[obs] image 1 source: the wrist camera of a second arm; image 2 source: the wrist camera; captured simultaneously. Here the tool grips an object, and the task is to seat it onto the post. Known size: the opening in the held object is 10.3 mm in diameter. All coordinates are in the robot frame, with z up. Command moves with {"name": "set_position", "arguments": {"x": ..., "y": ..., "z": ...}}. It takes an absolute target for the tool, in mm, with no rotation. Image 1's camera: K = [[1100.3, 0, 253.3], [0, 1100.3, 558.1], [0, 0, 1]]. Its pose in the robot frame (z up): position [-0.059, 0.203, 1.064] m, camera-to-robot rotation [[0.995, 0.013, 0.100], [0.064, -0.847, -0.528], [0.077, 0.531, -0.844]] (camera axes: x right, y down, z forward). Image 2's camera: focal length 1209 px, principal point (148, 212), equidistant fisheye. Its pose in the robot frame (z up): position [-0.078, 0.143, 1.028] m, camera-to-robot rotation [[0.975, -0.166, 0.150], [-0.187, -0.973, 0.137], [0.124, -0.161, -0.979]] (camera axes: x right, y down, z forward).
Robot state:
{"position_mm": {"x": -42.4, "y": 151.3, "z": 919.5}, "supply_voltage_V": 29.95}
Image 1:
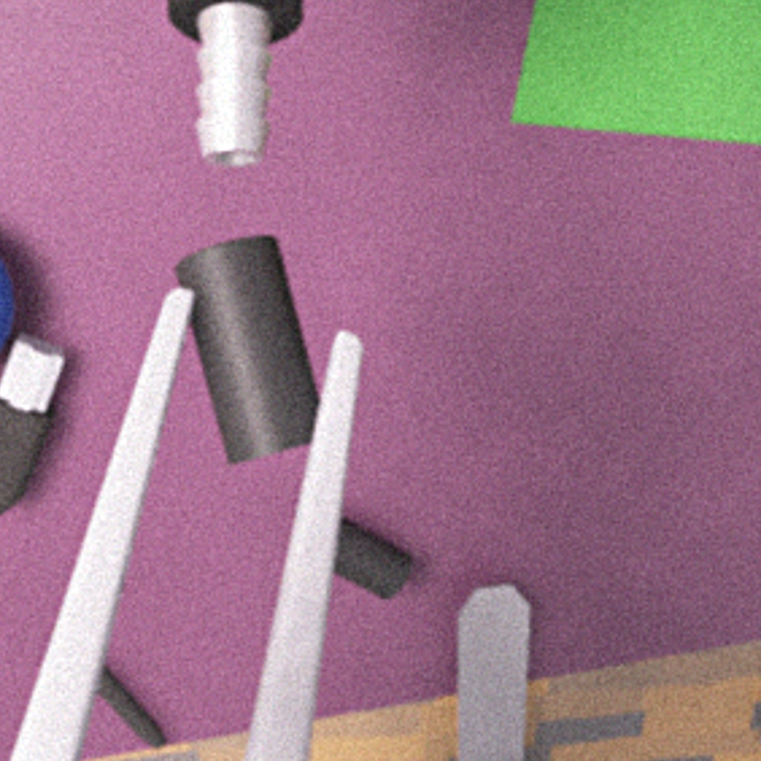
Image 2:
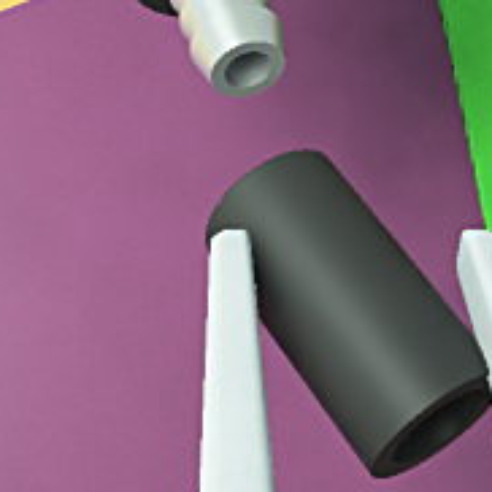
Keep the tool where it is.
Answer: {"name": "set_position", "arguments": {"x": -42.4, "y": 151.3, "z": 919.5}}
